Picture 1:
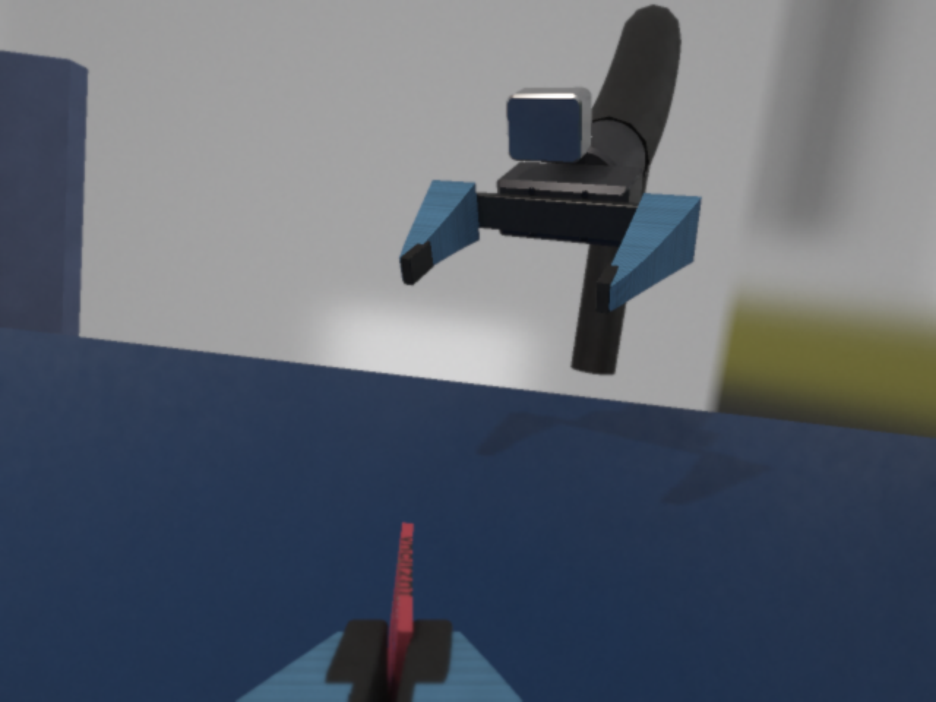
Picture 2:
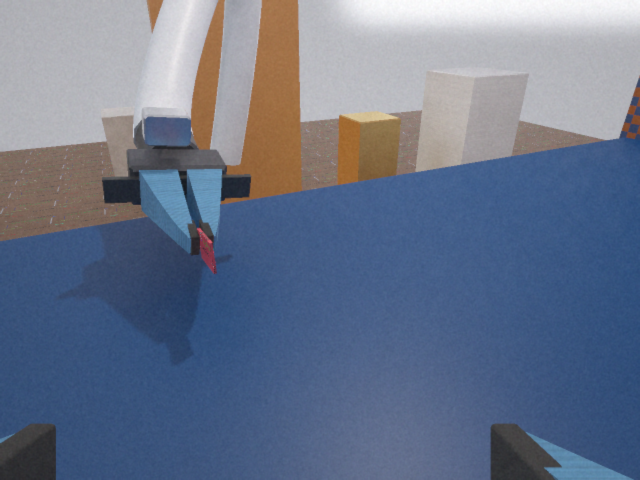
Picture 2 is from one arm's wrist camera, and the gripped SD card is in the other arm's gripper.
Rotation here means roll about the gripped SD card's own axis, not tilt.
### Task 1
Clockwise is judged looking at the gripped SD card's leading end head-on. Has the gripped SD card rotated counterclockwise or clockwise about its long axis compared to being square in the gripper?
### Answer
counterclockwise
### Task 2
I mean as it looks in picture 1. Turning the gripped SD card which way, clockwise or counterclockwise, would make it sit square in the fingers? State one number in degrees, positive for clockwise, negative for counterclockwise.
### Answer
-7
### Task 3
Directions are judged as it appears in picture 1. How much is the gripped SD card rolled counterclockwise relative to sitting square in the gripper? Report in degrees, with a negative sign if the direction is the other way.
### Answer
-7
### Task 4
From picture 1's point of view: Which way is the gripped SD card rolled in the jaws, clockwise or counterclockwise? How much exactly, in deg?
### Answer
clockwise, 7 deg
